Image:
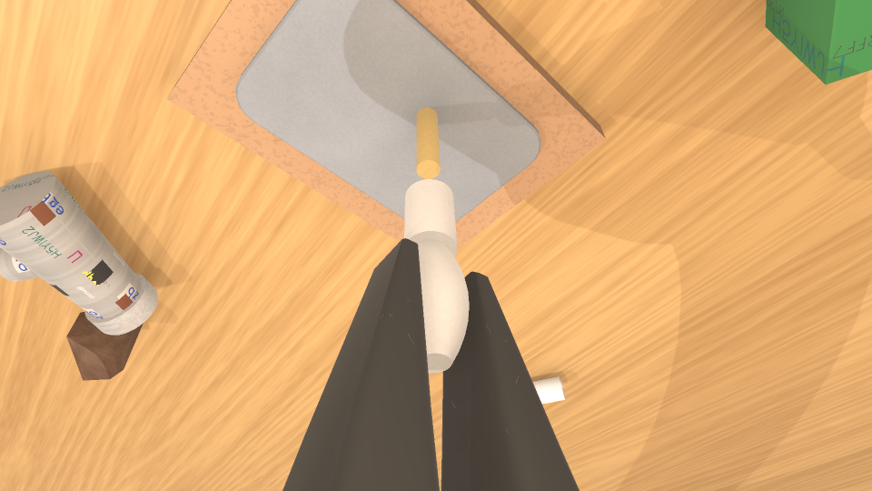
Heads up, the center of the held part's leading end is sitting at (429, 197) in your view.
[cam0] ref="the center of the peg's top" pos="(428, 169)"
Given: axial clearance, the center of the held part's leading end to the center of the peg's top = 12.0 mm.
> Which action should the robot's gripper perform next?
It's lined up and straight, so slide it straight on.
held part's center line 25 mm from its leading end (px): (431, 267)
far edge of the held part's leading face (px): (429, 215)
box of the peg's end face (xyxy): [416, 160, 440, 179]
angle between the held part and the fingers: 0.0°
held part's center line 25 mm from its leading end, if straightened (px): (431, 267)
